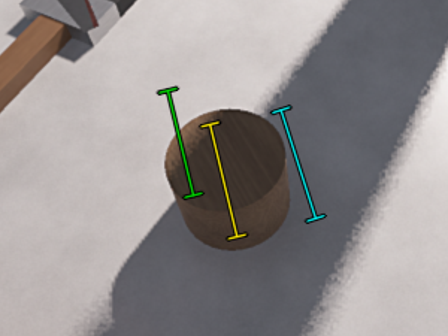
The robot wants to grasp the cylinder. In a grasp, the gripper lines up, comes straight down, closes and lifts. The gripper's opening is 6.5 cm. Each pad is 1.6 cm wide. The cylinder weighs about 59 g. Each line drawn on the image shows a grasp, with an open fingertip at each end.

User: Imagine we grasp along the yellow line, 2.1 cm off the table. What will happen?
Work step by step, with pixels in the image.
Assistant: Open fingertips: [210, 124] and [237, 236]
Way in: clear.
The fingers overlap it by 2.1 cm from their tips.
Width at the pads: 5.4 cm
Once gripped, the pads press on it head-on.
Weight: about 59 g
Center of mass: [231, 180], 0.3 cm horizontally from the middle of where it's gripped
The pads can hold that.
Answer: It's held firmly, and lifts cleanly.
